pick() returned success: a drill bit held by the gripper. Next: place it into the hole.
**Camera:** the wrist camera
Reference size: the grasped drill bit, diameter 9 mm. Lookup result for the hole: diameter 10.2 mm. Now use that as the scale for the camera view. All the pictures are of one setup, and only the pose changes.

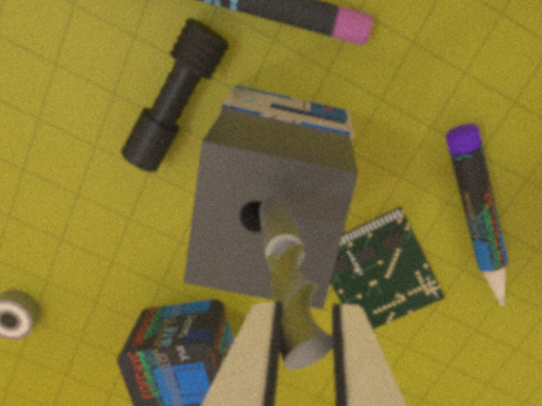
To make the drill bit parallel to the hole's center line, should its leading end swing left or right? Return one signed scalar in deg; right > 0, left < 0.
6
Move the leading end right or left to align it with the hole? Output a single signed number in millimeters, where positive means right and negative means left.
-4.9
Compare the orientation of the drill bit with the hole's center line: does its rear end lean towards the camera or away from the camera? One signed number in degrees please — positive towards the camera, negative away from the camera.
7
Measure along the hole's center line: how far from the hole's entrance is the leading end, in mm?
11.6 mm

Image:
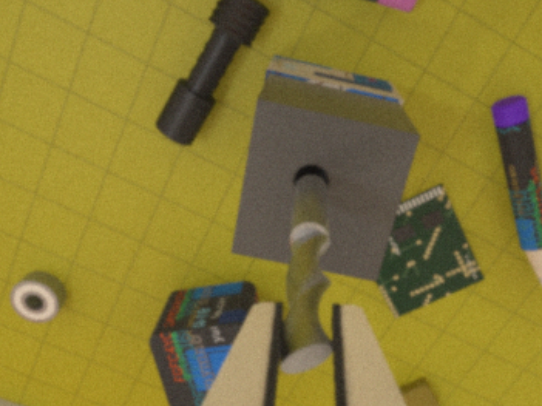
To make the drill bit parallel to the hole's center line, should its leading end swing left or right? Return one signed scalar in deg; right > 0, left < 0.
0
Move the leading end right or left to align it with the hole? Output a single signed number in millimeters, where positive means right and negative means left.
0.0
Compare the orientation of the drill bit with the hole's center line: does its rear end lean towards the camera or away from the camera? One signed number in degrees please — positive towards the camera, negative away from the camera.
0
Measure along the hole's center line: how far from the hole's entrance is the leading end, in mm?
6.9 mm

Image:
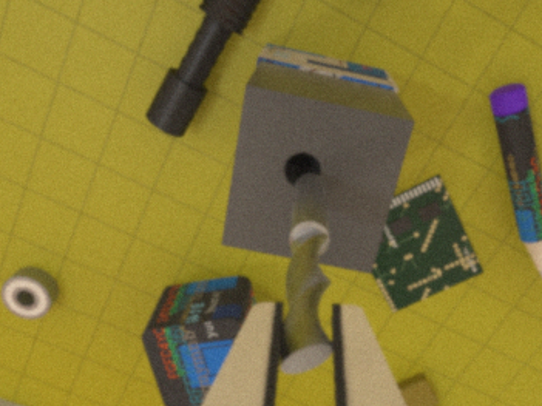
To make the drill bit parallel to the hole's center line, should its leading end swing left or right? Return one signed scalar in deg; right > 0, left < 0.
0
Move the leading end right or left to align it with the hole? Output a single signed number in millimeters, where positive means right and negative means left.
-2.5
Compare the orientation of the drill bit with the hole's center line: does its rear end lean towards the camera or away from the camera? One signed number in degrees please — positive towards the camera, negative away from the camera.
0
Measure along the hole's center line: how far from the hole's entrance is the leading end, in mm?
3.3 mm

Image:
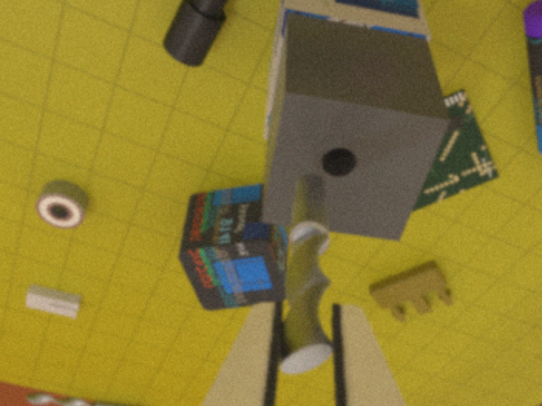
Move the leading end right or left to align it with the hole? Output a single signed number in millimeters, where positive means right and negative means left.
8.4
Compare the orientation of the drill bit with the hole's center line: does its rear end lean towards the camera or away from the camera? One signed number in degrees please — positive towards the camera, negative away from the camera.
21
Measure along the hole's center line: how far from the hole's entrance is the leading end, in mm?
11.7 mm
